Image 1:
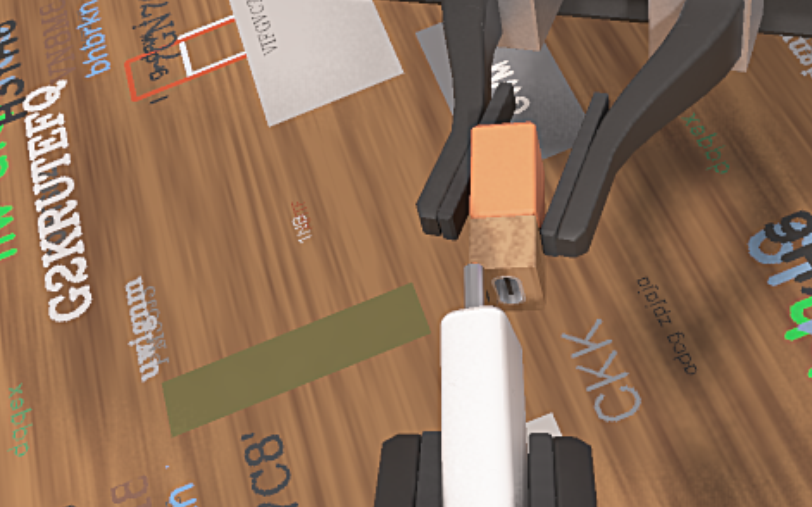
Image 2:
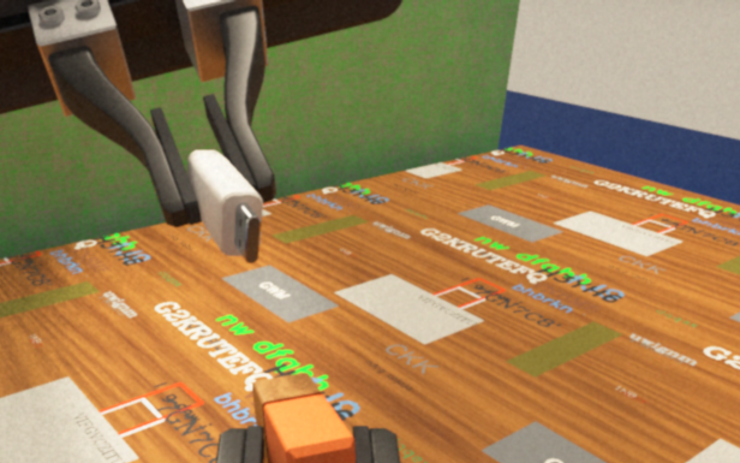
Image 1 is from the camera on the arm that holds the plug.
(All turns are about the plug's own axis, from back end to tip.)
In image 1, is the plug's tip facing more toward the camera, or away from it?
Away
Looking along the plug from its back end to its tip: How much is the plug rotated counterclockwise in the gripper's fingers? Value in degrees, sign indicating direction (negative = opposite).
+16
